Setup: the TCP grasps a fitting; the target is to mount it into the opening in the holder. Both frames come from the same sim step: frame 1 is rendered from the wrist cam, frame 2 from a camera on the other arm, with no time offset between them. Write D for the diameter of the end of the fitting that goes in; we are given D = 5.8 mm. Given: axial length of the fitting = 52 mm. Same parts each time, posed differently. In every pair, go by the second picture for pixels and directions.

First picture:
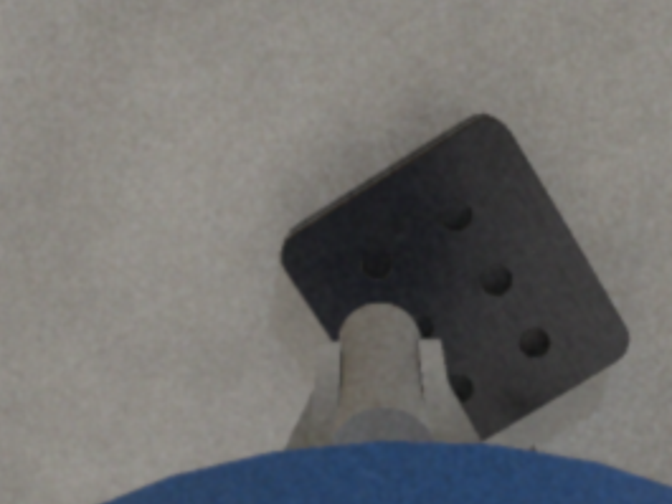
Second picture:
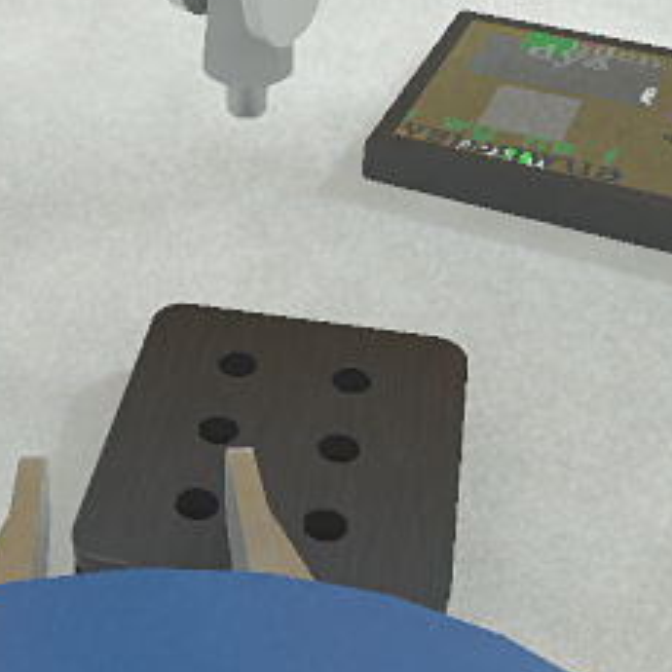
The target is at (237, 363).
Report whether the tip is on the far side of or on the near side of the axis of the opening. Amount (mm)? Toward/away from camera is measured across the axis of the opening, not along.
0 mm
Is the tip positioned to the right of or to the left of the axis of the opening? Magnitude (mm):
0 mm
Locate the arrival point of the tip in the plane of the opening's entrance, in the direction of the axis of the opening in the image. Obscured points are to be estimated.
(237, 363)
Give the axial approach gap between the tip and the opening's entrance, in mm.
48 mm

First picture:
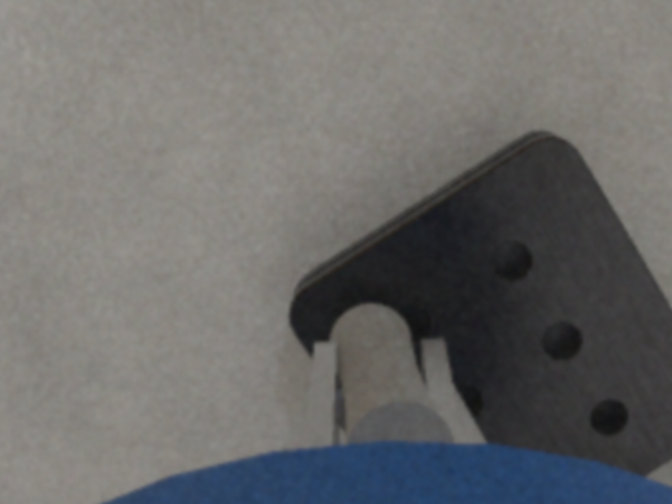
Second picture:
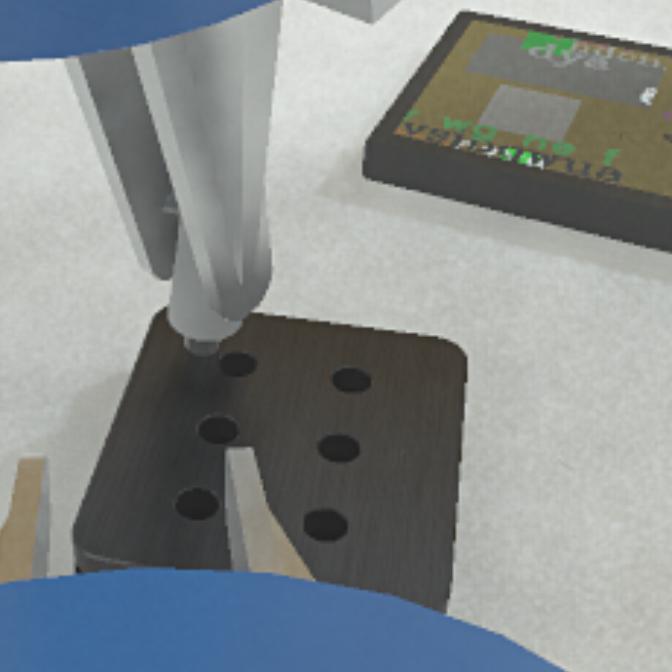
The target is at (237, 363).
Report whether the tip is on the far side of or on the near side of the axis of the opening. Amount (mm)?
Far side, 4 mm
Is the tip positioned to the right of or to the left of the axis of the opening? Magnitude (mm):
Left, 6 mm
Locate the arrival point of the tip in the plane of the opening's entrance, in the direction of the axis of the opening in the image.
(202, 346)
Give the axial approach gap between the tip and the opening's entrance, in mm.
0 mm

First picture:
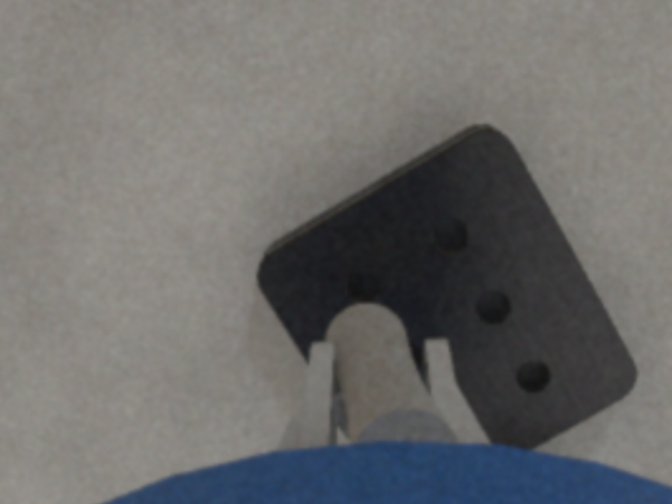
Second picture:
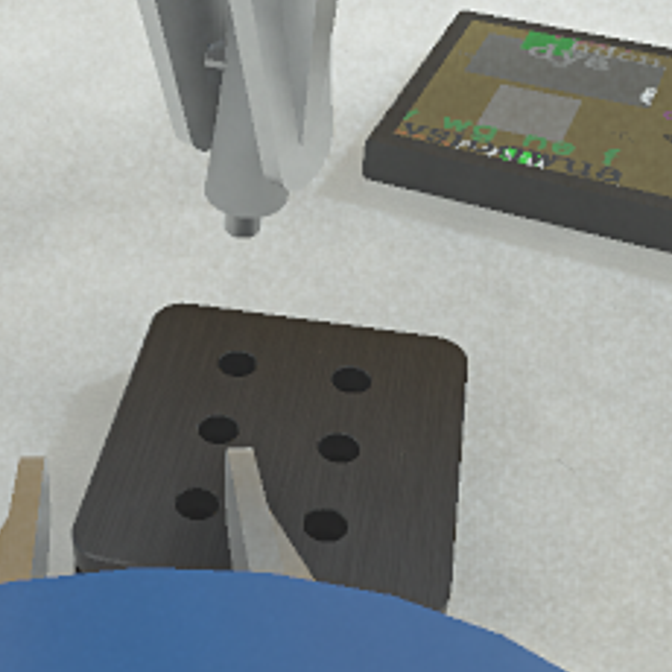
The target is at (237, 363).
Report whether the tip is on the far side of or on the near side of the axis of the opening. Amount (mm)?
0 mm
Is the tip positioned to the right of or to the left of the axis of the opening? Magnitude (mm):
0 mm
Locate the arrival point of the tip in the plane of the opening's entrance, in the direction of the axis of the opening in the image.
(236, 363)
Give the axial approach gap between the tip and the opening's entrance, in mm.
28 mm

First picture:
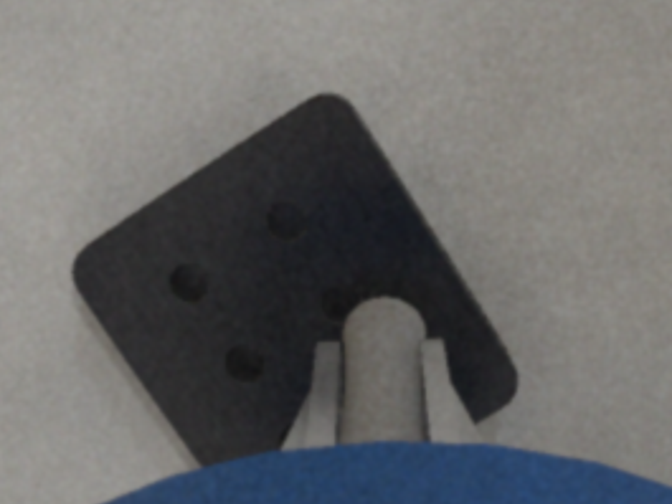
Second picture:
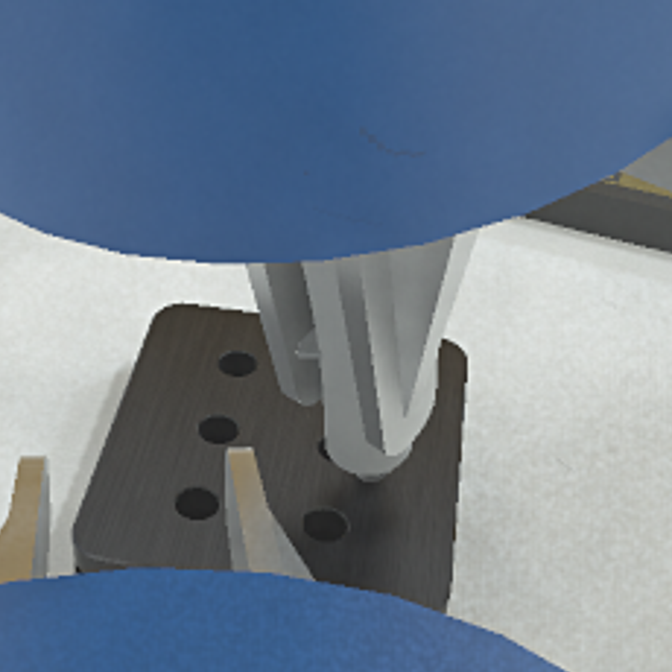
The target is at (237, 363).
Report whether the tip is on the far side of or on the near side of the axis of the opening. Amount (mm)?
Near side, 23 mm
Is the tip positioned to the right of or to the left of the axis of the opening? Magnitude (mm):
Right, 22 mm
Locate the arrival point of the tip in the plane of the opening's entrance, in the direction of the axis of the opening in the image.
(370, 474)
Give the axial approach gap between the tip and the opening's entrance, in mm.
2 mm

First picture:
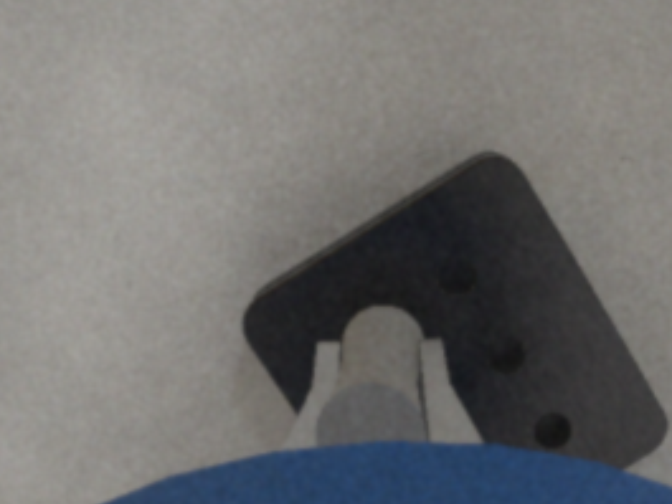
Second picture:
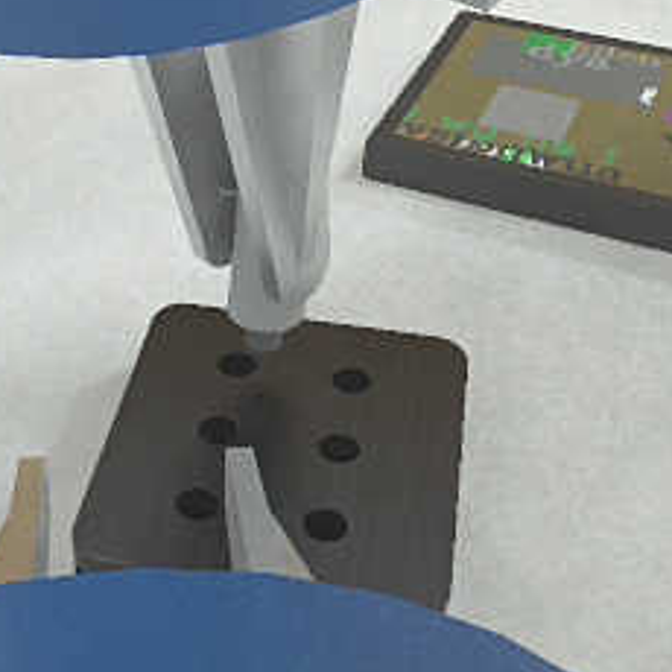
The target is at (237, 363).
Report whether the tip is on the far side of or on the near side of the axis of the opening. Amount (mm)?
Near side, 2 mm
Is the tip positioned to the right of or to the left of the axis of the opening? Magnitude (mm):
Right, 4 mm
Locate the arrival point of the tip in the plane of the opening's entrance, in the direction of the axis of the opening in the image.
(262, 370)
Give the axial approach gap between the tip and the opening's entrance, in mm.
6 mm

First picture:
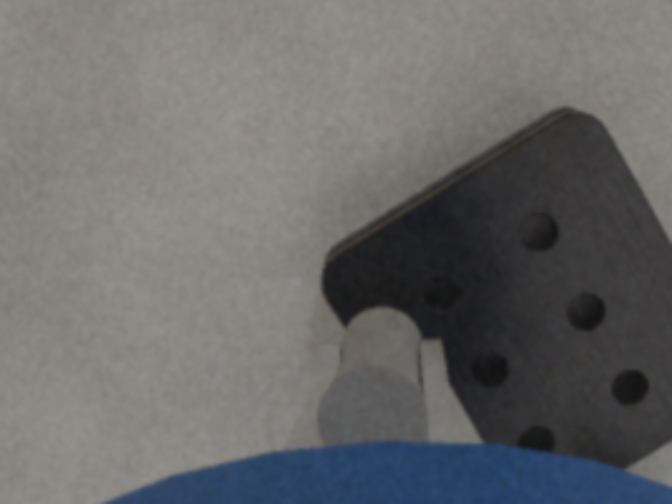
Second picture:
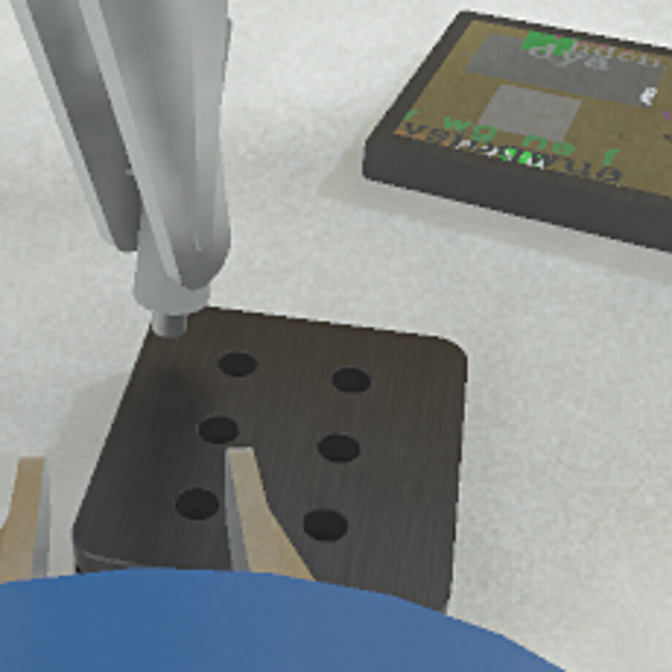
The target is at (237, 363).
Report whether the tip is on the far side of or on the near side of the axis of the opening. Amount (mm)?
Far side, 2 mm
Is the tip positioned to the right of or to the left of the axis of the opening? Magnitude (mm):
Left, 11 mm
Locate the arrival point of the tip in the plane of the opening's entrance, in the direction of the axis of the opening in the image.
(169, 354)
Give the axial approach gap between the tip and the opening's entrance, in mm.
6 mm
